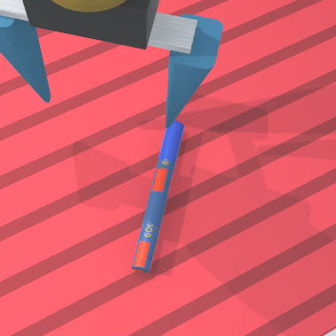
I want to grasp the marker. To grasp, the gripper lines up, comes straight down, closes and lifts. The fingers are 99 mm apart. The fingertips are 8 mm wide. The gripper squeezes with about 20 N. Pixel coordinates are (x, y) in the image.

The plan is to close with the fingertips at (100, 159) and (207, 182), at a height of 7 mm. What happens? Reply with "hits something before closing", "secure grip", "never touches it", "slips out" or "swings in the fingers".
secure grip
